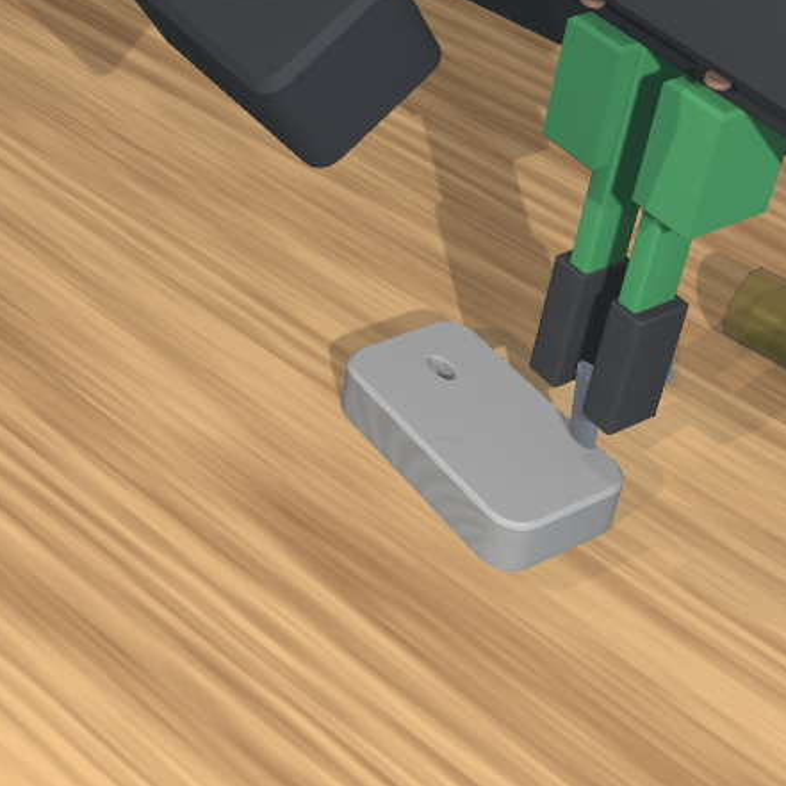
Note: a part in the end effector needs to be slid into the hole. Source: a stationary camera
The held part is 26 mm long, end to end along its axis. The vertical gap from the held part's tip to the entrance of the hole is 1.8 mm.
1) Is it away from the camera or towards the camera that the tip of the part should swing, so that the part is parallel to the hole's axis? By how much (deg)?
17.6° towards
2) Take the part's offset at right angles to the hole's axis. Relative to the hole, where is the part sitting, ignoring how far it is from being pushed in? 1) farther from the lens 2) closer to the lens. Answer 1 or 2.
2
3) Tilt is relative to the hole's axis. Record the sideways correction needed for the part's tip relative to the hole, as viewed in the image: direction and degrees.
Left, 4.7°
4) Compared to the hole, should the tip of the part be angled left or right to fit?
Left.
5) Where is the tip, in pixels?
(582, 436)
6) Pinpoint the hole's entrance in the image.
(441, 367)
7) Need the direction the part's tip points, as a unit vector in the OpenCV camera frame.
[0.07, 0.64, 0.77]
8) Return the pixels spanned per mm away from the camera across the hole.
2.6
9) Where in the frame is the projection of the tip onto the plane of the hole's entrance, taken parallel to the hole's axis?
(580, 441)
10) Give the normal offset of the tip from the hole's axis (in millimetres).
38.7
